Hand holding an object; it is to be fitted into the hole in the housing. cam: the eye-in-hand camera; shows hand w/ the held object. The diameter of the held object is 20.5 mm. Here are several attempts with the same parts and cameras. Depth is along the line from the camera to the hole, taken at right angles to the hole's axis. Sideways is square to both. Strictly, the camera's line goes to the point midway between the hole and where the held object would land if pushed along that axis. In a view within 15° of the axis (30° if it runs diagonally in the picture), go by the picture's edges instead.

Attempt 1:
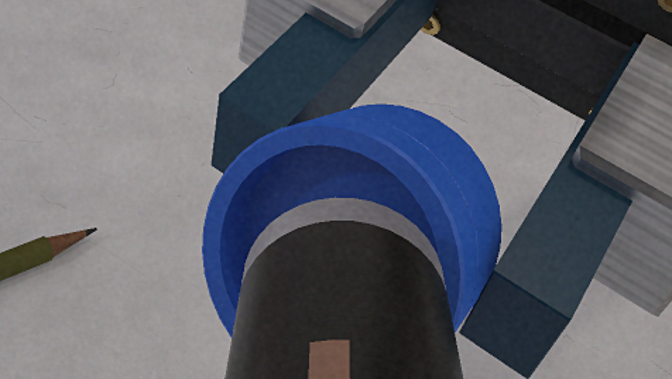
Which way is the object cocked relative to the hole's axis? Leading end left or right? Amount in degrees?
Left, 18 degrees
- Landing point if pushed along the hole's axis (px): (355, 265)
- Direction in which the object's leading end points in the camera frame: [0.07, -0.31, 0.95]

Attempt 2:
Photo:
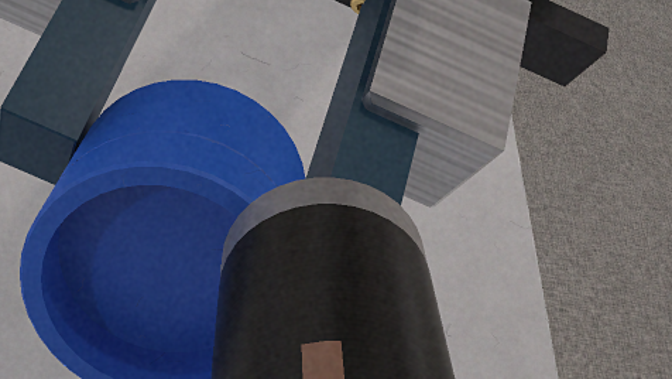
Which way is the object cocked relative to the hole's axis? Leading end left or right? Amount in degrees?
Left, 4 degrees
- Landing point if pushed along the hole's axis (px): (322, 244)
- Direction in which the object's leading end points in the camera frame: [0.01, -0.39, 0.92]

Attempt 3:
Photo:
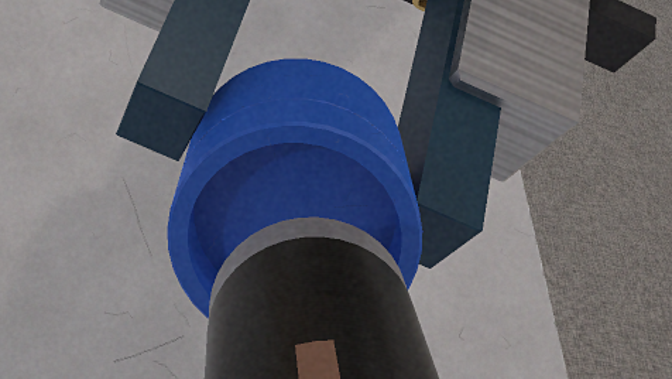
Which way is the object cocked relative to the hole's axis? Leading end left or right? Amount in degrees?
Left, 4 degrees
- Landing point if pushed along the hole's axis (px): (307, 233)
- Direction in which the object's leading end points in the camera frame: [-0.03, -0.22, 0.97]

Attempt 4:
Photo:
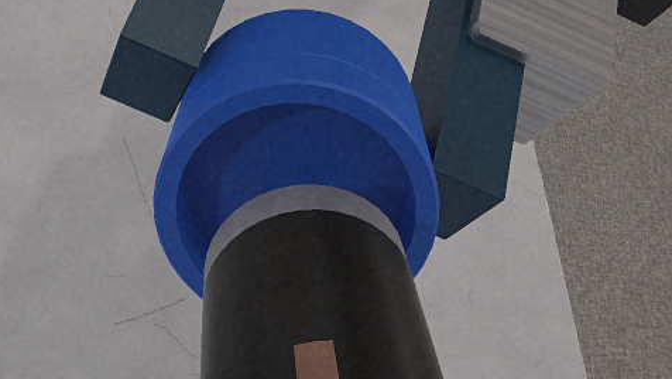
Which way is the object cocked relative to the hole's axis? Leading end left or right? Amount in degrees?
Left, 5 degrees
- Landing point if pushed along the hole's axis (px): (303, 238)
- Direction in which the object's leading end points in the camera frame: [-0.04, -0.36, 0.93]

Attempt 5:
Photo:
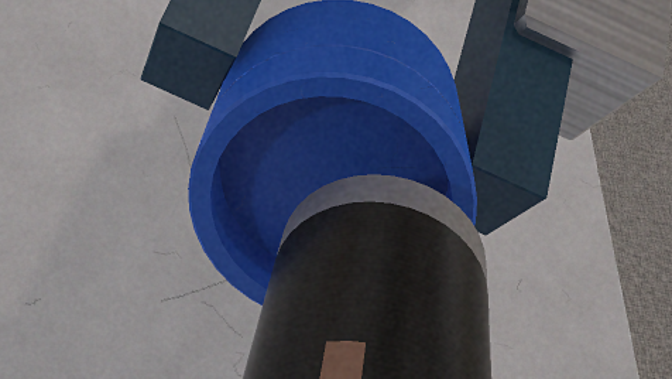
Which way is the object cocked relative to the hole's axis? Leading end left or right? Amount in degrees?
Right, 4 degrees
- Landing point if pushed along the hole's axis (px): (382, 227)
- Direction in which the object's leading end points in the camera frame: [0.19, -0.41, 0.89]

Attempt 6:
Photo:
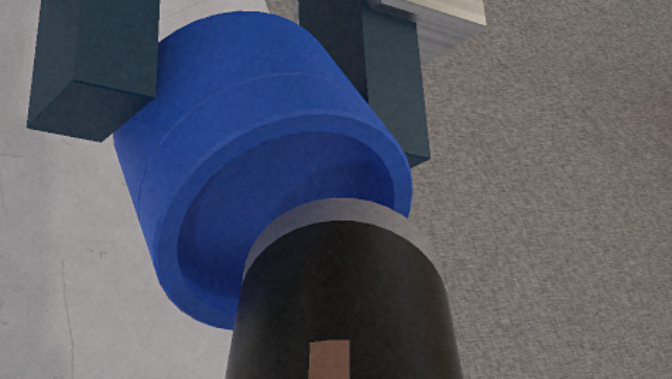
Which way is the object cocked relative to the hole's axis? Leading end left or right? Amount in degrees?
Right, 16 degrees
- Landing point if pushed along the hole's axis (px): (312, 223)
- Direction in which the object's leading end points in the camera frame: [0.07, -0.31, 0.95]

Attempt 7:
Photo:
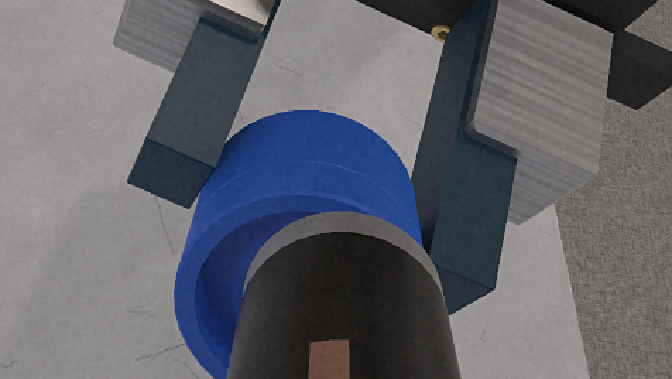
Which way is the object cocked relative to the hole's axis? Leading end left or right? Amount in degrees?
0 degrees
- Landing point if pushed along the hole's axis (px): (341, 240)
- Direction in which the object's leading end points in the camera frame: [0.07, -0.25, 0.97]
